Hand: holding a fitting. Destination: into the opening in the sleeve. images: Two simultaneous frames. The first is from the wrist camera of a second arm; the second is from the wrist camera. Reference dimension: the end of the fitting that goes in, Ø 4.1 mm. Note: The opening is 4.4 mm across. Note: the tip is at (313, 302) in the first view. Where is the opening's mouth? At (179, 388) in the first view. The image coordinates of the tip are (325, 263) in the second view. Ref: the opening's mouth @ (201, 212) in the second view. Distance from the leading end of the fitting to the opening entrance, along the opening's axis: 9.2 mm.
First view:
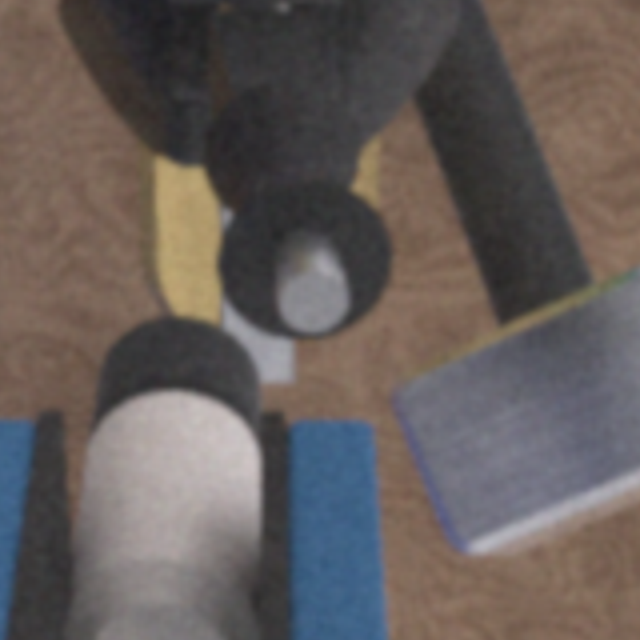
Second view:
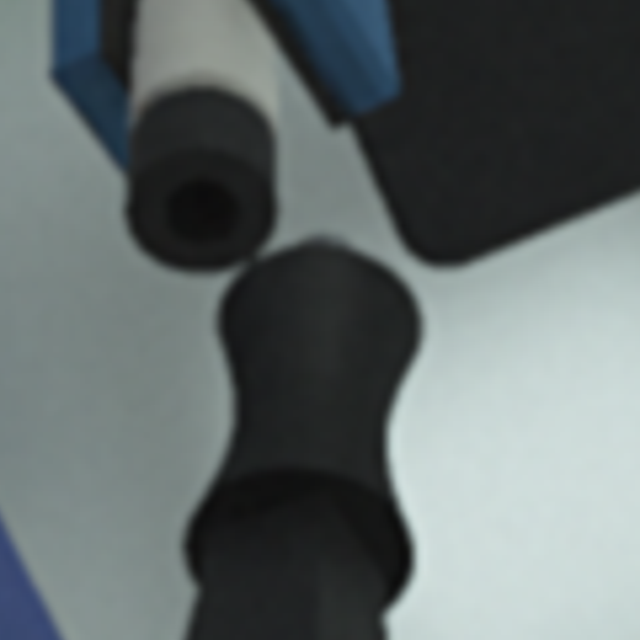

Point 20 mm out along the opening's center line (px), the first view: (190, 226)
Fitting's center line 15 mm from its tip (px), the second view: (308, 448)
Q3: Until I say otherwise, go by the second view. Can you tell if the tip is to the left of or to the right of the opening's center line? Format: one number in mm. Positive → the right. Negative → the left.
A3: +6.8
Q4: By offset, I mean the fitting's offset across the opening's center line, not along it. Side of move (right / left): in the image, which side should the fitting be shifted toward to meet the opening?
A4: Left
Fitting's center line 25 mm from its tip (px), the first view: (279, 142)
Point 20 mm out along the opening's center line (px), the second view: (195, 441)
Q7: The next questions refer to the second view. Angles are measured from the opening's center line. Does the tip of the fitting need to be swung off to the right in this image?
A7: No.
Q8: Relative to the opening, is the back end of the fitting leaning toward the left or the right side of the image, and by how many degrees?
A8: Toward the left side, 5 degrees
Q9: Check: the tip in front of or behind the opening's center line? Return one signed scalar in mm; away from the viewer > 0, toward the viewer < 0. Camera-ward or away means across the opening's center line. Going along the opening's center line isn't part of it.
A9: -3.1
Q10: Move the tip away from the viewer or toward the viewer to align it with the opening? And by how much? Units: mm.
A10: 3.1 mm away
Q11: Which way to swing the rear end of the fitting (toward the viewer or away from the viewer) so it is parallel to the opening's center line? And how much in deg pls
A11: 0 deg
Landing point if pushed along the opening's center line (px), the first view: (316, 381)
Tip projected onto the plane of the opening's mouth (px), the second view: (320, 166)
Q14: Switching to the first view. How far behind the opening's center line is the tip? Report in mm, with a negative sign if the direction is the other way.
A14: -0.5
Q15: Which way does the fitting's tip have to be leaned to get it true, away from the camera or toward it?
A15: Away
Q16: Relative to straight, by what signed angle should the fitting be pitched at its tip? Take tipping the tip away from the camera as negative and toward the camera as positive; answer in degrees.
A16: -2°
